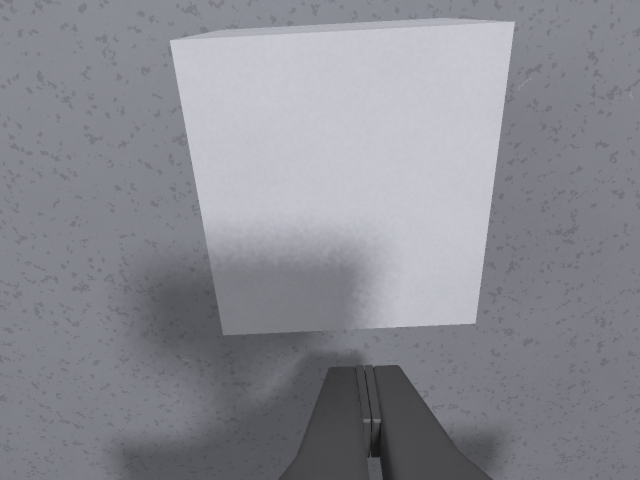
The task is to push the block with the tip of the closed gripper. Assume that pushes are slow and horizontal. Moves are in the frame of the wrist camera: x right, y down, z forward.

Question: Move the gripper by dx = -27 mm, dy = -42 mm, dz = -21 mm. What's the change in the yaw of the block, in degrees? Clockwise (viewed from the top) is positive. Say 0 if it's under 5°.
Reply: 24

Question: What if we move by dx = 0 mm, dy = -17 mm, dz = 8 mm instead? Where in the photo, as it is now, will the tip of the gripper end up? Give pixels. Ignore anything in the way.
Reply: [360, 311]

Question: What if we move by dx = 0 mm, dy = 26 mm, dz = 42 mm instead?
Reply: [351, 418]
